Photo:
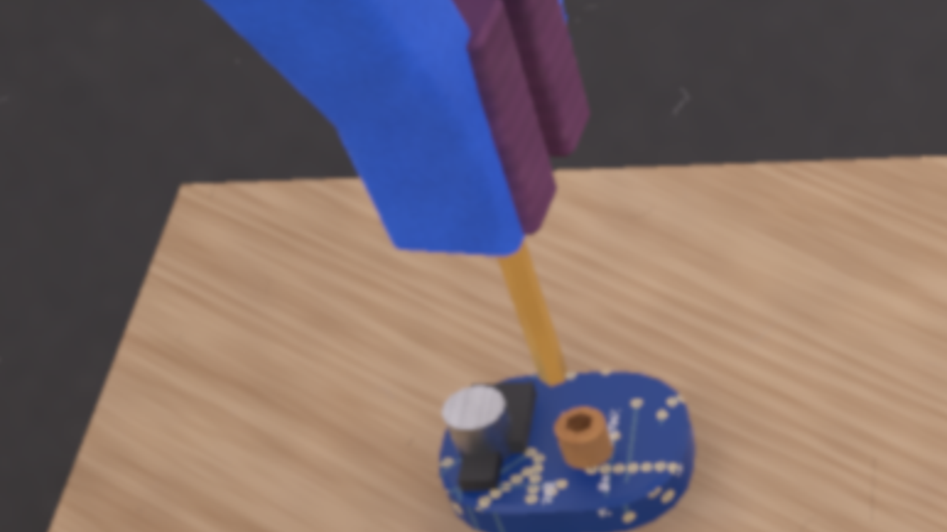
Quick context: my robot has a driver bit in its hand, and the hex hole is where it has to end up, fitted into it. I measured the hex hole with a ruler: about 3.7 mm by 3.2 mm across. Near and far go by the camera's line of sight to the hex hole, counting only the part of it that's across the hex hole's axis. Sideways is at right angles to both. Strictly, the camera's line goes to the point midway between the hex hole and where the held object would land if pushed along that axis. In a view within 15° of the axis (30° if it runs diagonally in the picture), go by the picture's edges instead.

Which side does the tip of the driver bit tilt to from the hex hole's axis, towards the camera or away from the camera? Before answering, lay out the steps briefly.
If it were straight, the driver bit would be seen about 48° from end-on
It's seen about 40° from end-on
Its upper end leans 48 - 40 = 8° towards the camera, so its tip points away from the camera
Final answer: away
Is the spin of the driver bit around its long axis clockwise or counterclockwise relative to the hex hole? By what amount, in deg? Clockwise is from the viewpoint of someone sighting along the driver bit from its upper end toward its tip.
Hard to tell from this view: somewhere between 22 deg clockwise and 8 deg counterclockwise. I'd look again from closer, or from another side.
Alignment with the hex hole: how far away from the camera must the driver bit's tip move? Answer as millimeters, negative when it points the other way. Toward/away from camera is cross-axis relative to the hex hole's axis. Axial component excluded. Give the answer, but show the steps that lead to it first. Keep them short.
Tip at (554, 375), hex hole at (579, 422)
Gap along the axis ≈ 11.3 mm
Pushed straight in, it lands at (575, 440)
Its miss has a component of 16.5 px towards the camera
Scale that way ≈ 5.56 px/mm
Offset = 16.5 / 5.56 = 3.0 mm
Final answer: 3.0
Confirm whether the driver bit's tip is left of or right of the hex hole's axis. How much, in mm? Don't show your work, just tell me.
left, 1.1 mm
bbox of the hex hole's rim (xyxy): [565, 412, 592, 432]
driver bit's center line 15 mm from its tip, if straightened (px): (523, 281)
